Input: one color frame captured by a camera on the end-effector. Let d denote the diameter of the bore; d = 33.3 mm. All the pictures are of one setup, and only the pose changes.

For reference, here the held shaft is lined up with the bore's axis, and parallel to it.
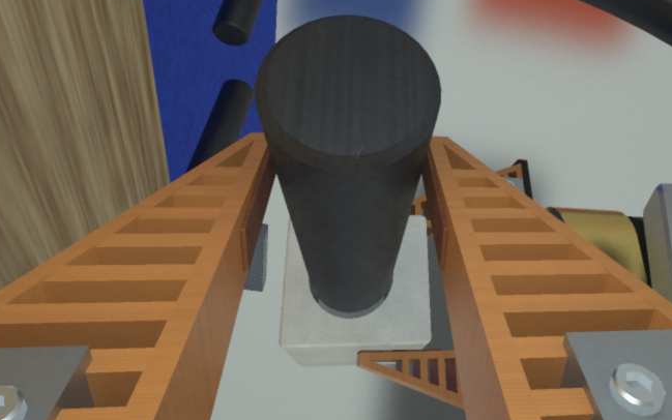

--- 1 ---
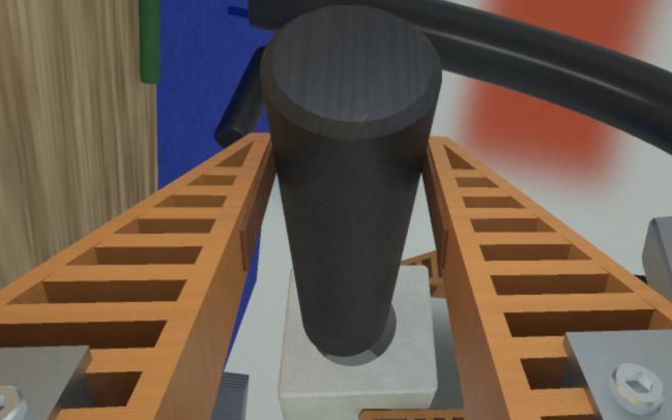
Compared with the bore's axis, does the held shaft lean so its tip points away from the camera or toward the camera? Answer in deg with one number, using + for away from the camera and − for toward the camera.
+6

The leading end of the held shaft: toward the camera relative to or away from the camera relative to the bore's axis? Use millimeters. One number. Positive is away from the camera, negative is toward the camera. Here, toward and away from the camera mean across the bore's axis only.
-1.5

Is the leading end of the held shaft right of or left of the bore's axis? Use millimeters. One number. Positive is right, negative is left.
-3.2

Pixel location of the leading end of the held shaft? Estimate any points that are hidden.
[345, 313]

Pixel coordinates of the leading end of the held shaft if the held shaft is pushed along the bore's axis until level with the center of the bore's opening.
[345, 325]

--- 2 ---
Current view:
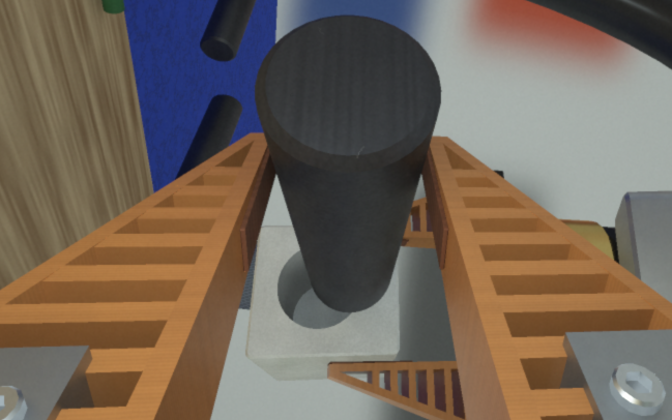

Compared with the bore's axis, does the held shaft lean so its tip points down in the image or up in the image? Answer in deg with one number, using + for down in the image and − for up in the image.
-2

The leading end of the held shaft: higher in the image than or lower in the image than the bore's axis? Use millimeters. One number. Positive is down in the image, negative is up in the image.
-3.4

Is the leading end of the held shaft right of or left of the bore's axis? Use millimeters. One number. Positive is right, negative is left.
+11.9

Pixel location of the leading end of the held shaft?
[351, 271]

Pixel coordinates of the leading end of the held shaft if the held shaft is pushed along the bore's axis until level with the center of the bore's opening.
[351, 277]

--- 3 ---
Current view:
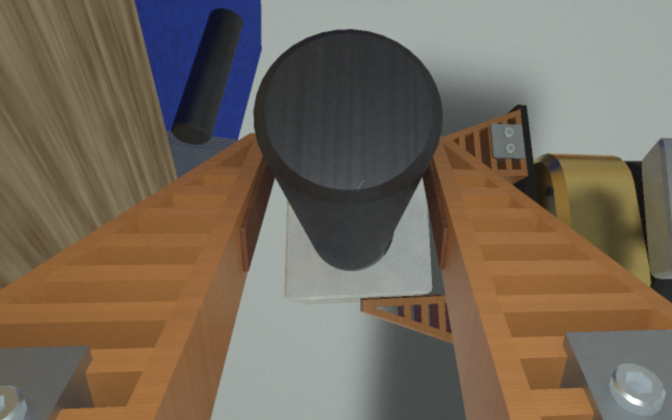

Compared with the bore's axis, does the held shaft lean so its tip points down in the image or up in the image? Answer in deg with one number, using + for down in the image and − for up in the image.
0

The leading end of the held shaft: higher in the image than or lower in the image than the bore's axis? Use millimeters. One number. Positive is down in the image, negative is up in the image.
+0.6

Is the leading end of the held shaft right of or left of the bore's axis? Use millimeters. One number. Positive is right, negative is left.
-0.7

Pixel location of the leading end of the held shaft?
[350, 229]

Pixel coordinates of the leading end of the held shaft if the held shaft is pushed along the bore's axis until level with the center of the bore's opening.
[350, 230]

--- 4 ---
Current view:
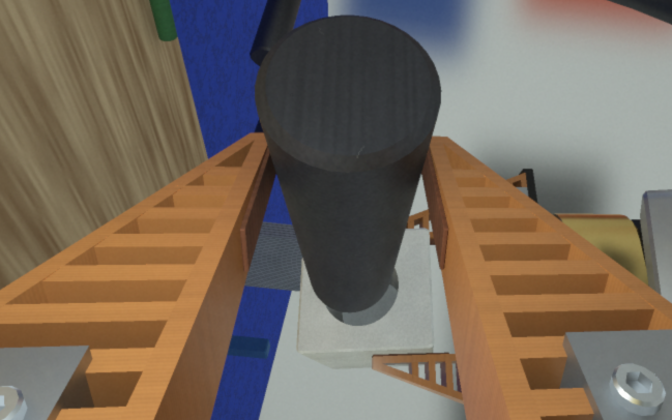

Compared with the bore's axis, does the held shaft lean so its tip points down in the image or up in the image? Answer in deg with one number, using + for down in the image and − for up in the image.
0

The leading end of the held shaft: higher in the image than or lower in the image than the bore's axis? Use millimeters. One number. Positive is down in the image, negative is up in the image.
+0.4

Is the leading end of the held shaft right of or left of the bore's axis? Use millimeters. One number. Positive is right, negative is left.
-0.5

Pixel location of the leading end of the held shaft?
[351, 271]

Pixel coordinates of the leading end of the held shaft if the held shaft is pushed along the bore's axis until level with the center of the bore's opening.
[359, 286]

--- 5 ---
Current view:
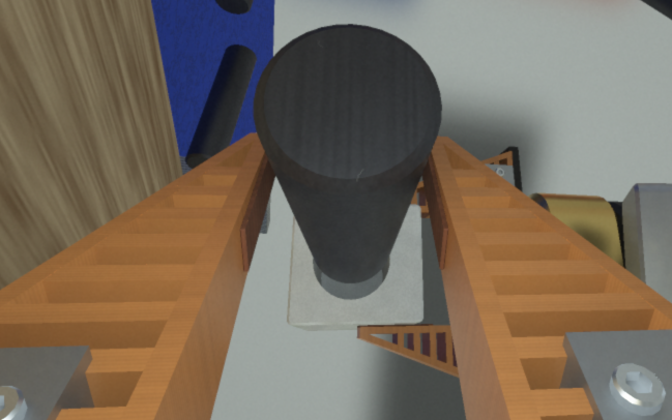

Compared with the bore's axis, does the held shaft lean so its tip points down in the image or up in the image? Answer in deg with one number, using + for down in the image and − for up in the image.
0

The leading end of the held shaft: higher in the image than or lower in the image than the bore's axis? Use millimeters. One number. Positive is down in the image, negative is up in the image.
-3.0

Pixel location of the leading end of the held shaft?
[351, 243]

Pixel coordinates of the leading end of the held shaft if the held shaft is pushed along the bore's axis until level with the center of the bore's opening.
[352, 252]

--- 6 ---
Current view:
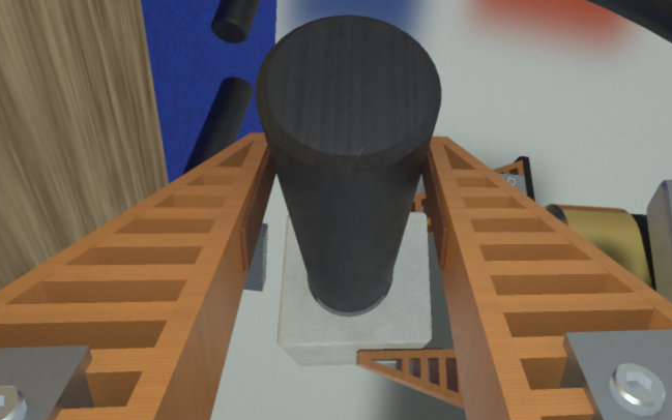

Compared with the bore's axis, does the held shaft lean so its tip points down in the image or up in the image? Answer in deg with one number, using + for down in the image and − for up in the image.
0

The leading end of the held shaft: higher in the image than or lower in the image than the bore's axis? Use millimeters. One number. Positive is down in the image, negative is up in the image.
0.0

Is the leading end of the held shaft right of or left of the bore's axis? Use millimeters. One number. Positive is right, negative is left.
0.0

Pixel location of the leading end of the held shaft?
[350, 271]

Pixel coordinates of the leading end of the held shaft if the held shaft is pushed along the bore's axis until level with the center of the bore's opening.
[350, 272]

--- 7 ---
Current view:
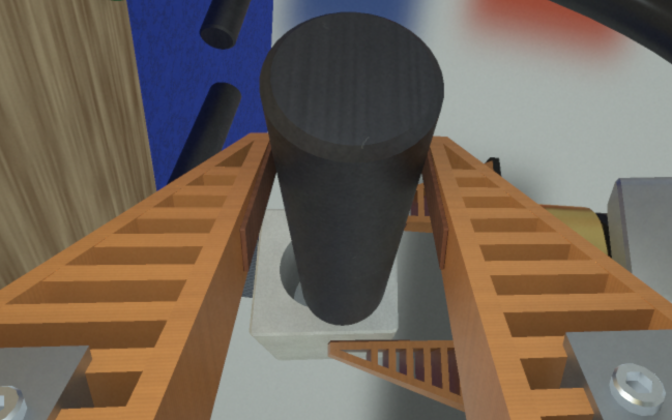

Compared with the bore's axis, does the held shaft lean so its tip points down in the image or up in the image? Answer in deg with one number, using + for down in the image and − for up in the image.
+2

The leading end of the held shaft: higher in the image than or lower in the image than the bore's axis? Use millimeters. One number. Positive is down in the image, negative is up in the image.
+9.6

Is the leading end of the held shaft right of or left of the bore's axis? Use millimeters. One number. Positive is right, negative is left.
+9.9

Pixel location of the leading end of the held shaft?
[344, 283]

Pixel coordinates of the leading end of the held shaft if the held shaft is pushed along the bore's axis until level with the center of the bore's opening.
[344, 290]
